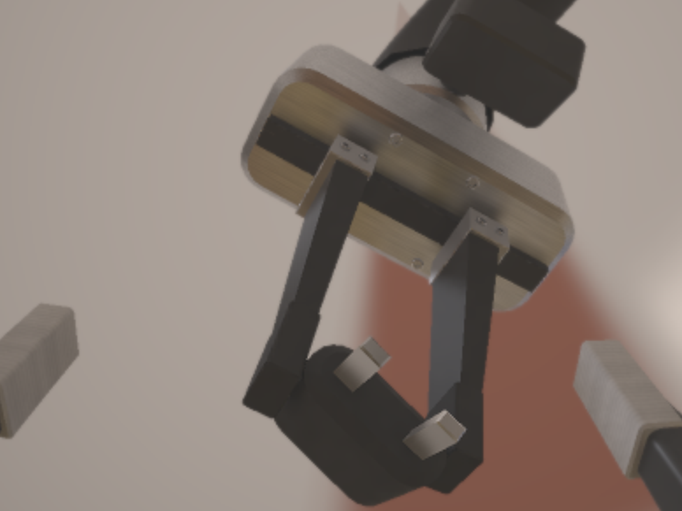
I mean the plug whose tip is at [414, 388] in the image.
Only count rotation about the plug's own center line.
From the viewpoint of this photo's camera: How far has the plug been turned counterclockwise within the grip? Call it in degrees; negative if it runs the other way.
-22
